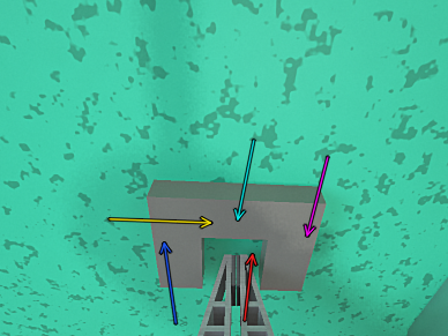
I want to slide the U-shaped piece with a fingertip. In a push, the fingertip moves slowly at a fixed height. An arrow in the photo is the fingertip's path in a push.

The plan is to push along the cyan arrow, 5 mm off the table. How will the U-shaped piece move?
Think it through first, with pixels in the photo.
The push goes from (253, 140) to (237, 219).
In the photo, it goes mostly down.
The center of mass is at (234, 234).
The push's line passes through the center of mass.
Pushing down, through the center of mass, slides it with almost no turn.
Answer: It slides along with almost no turn.
